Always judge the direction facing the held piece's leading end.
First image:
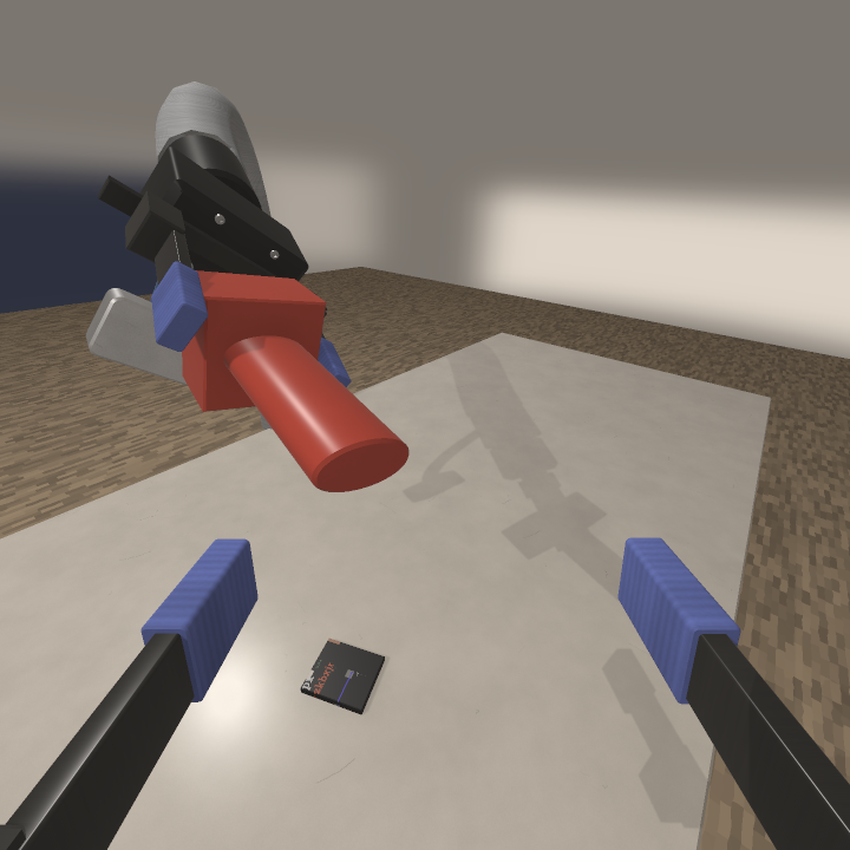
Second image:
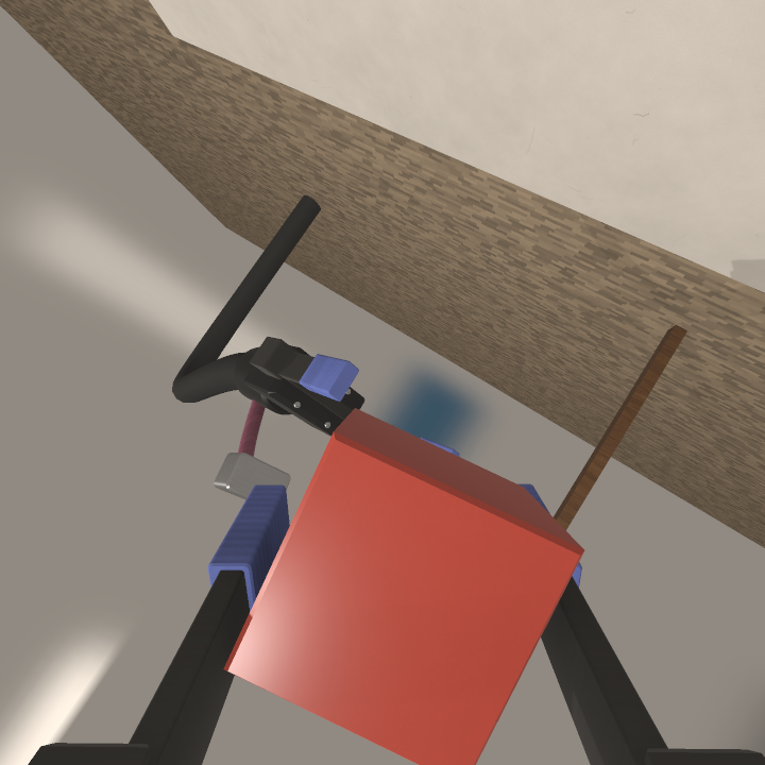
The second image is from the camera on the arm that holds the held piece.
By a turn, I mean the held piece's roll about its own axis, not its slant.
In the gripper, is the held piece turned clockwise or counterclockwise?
counterclockwise

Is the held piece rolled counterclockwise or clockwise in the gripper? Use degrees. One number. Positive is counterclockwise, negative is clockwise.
26
